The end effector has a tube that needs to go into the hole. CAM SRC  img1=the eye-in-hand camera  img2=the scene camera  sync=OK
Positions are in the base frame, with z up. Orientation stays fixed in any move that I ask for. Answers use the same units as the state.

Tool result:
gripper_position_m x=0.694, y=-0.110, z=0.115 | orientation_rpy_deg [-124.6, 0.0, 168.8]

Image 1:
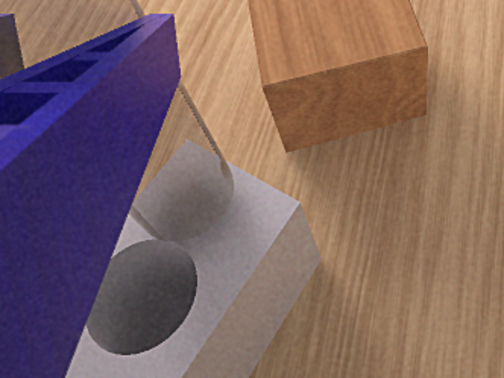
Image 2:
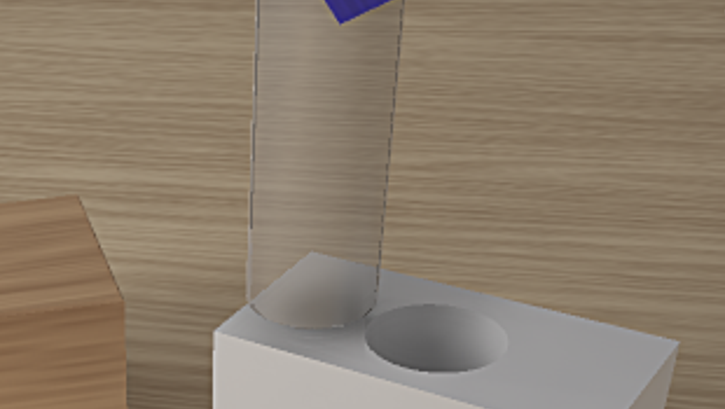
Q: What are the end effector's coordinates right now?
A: x=0.694, y=-0.110, z=0.115
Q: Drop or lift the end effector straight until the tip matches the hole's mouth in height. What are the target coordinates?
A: x=0.694, y=-0.110, z=0.111
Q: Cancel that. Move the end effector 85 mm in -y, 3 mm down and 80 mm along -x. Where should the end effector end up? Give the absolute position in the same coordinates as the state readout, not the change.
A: x=0.614, y=-0.195, z=0.112
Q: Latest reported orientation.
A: [-124.6, 0.0, 168.8]
